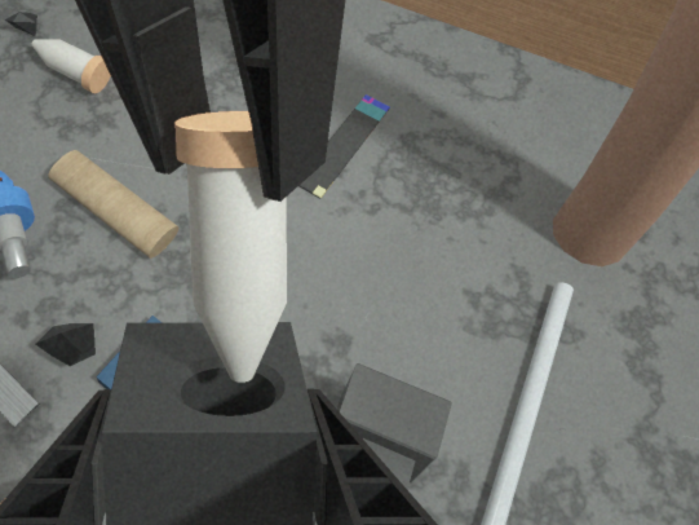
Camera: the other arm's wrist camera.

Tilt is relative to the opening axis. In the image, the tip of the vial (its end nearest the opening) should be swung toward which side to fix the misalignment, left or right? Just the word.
left
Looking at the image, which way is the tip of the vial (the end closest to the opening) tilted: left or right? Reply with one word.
right
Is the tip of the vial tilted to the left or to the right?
The tip is tilted to the right.
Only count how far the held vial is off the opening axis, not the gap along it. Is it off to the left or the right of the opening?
right
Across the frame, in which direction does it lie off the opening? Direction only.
right
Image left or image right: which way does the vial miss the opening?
Image right
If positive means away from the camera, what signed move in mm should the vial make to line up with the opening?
+1.2 mm
